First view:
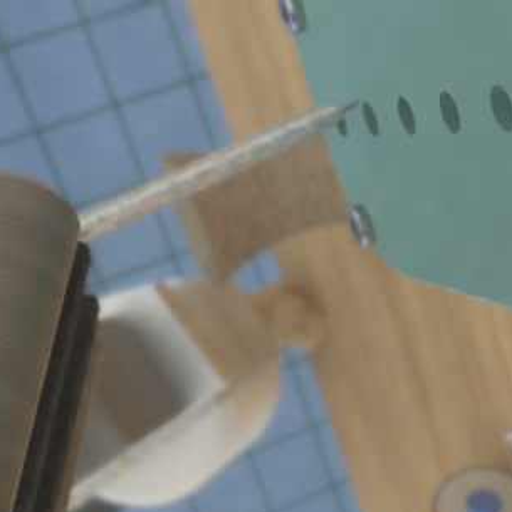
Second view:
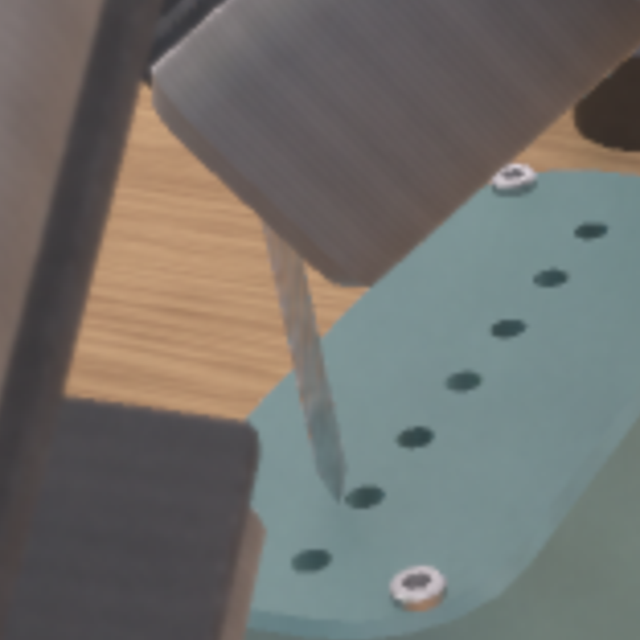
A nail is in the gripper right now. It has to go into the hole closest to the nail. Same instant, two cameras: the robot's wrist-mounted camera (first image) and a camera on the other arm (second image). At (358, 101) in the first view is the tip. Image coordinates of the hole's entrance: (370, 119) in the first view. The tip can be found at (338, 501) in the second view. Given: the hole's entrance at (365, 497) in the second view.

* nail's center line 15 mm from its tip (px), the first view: (197, 175)
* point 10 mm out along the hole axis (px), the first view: (261, 157)
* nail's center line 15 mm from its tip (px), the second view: (305, 350)
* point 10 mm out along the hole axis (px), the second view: (340, 386)
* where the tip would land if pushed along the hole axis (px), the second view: (338, 503)
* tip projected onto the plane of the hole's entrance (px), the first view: (360, 101)
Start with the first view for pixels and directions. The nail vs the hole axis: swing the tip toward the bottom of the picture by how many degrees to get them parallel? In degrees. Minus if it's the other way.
5
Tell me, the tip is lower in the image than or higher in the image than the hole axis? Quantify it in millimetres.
2 mm higher
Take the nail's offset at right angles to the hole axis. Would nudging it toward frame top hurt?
Yes
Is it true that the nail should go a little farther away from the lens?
No
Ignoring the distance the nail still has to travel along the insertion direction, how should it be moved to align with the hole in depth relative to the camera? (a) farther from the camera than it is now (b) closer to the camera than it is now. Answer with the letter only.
b
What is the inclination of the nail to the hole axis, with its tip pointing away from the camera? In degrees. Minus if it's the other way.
-8
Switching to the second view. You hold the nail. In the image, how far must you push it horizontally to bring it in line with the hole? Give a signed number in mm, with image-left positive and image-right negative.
-2 mm
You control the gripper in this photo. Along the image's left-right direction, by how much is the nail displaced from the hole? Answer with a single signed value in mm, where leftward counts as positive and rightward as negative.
+2 mm
